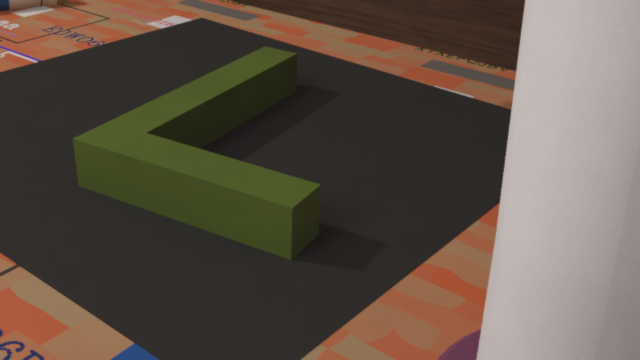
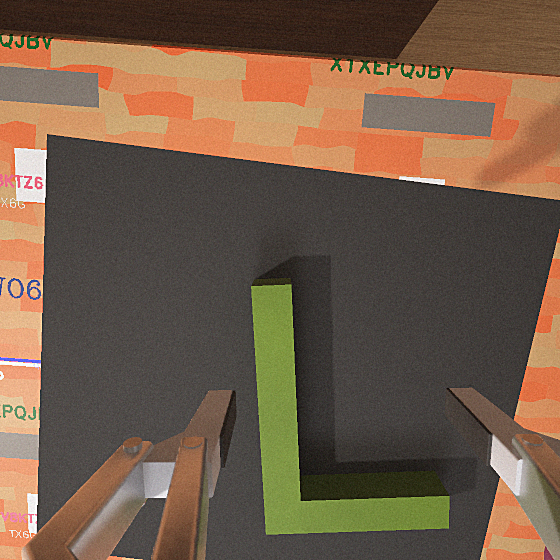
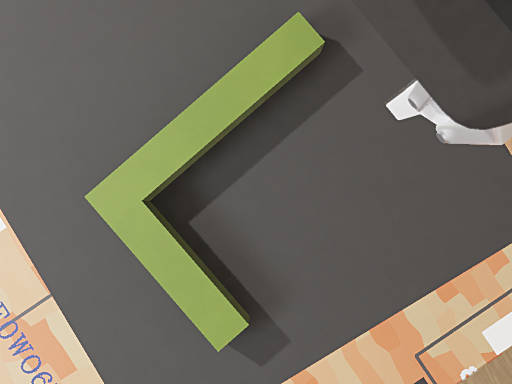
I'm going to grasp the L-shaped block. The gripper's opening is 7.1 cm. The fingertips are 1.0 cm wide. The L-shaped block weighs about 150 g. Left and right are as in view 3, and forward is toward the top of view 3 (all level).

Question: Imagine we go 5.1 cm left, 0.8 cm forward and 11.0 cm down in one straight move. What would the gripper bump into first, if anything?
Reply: Nothing
